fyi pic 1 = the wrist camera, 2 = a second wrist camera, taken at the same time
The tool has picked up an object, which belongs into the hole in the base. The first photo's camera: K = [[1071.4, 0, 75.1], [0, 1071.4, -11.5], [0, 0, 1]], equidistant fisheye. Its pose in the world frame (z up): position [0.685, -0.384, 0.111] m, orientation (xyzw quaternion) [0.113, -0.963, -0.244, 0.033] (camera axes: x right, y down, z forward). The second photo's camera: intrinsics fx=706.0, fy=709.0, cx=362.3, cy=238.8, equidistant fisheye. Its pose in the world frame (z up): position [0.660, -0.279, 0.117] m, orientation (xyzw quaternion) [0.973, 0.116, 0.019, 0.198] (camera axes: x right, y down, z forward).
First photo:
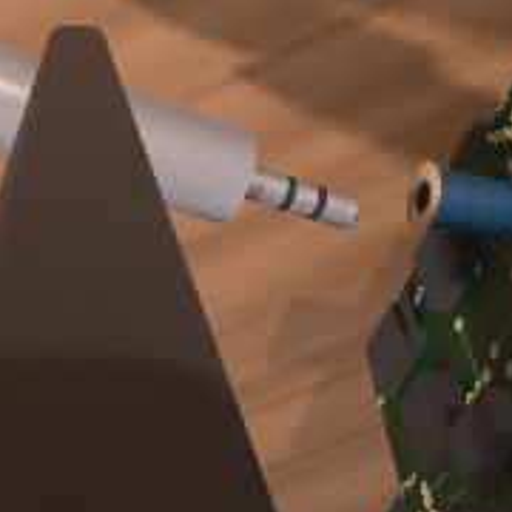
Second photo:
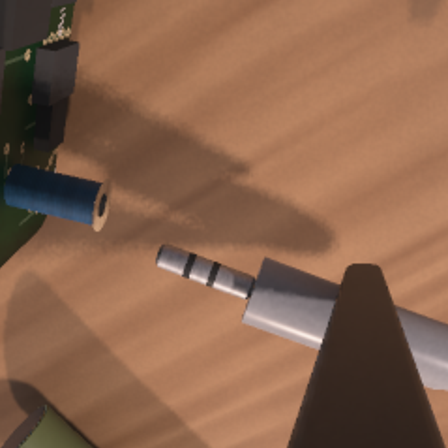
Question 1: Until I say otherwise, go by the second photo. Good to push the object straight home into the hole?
Not yet. Tilt the object's rear end 8° up in the image and 4° towards the camera, pivoting on its leading end. Shift the object 5 mm up in the image and 6 mm away from the camera. Then push it straight in.
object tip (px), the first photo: (353, 214)
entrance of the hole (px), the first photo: (423, 196)
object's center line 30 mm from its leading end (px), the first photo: (79, 126)
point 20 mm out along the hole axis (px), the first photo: (257, 169)
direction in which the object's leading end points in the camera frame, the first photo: [0.92, 0.33, 0.18]
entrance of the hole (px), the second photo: (102, 205)
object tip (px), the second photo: (158, 253)
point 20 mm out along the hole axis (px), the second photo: (231, 234)
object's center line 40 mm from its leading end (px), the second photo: (424, 351)
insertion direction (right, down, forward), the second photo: [-0.97, -0.22, -0.08]
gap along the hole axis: 11 mm
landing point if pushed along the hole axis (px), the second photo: (83, 235)
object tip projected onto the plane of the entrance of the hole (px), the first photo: (448, 228)
